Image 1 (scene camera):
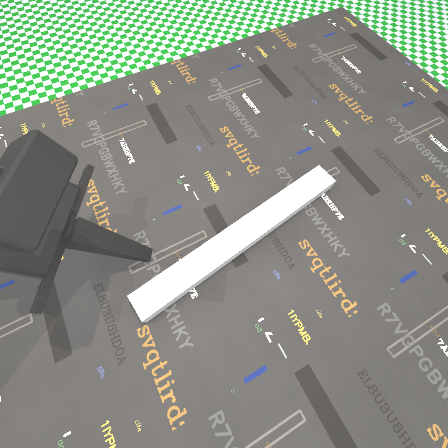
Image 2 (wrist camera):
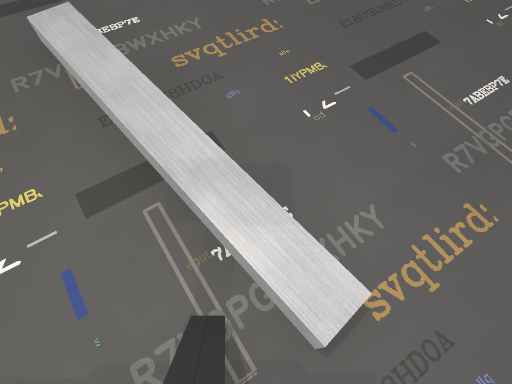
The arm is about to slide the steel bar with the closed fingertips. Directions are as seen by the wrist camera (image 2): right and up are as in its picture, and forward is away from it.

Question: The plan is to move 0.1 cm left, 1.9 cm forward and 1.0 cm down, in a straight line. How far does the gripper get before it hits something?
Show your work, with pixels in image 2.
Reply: Path of the gripper's tip: (208, 322) to (212, 327)
Height above the table: 0.6 cm to -1.5 cm
After 0.4 cm, a finger hits the table at (225, 333).
Answer: About 0.4 cm

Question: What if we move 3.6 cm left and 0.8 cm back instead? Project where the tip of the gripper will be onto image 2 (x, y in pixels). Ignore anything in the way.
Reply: (106, 331)

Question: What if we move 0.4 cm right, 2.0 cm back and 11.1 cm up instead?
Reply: (212, 11)
